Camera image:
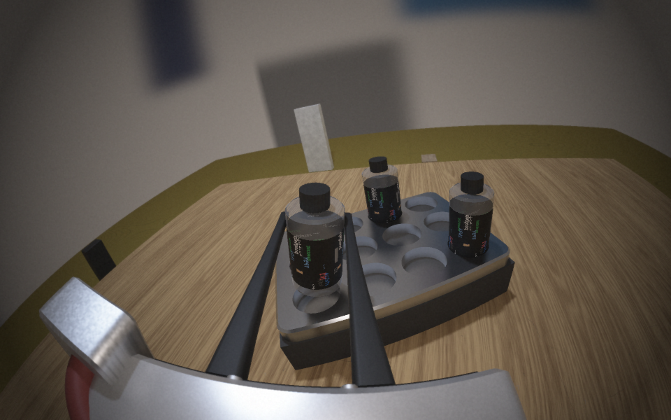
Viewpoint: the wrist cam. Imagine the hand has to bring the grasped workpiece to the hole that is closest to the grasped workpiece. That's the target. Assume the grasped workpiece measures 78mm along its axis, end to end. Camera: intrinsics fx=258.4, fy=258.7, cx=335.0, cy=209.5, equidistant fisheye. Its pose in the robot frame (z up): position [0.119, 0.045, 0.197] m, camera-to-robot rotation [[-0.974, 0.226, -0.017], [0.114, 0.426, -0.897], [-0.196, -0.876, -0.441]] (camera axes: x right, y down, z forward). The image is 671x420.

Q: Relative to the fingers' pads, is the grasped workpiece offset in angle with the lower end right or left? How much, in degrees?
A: 0°

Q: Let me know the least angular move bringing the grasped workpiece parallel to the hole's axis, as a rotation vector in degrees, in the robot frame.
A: [4, 12, 0]

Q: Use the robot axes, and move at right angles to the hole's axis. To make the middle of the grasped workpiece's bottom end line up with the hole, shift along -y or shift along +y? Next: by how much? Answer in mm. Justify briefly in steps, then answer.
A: Move right ≈ -4.5 mm, along [-0.99, -0.16, 0.00]
Move to the far side ≈ -1.5 mm, along [0.16, -0.99, 0.00]
y: -4.5 × -0.16 + -1.5 × -0.99 = 2.2 mm
Answer: +y, 2.2 mm

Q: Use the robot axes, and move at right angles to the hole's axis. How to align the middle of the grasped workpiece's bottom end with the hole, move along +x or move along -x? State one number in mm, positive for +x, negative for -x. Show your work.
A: Move right ≈ -4.5 mm, along [-0.99, -0.16, 0.00]
Move to the far side ≈ -1.5 mm, along [0.16, -0.99, 0.00]
x: -4.5 × -0.99 + -1.5 × 0.16 = 4.2 mm
Answer: +4.2

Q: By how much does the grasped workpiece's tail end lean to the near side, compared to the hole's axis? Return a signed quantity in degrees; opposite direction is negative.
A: +6

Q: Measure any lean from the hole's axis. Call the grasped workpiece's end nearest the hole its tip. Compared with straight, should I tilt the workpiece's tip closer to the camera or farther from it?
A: Closer to the camera.

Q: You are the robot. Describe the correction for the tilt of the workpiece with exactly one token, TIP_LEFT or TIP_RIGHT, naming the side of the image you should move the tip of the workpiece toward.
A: TIP_RIGHT

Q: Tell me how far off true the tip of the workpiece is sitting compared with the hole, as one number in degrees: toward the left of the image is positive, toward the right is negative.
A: 11°

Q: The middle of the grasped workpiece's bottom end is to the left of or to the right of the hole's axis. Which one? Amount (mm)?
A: right, 4.5 mm
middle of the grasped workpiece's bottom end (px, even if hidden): (317, 280)
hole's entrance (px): (316, 294)
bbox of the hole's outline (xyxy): [292, 278, 340, 313]
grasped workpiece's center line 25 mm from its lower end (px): (316, 256)
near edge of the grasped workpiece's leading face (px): (322, 296)
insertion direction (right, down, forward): [0.20, 0.88, 0.44]
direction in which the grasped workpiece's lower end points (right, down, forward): [-0.02, 0.87, 0.49]
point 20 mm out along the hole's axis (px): (309, 276)
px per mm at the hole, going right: 1.2
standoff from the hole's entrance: 13.0 mm
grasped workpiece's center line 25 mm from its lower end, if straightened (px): (309, 255)
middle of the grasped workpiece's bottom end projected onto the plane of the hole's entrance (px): (320, 291)
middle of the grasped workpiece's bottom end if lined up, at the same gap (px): (312, 283)
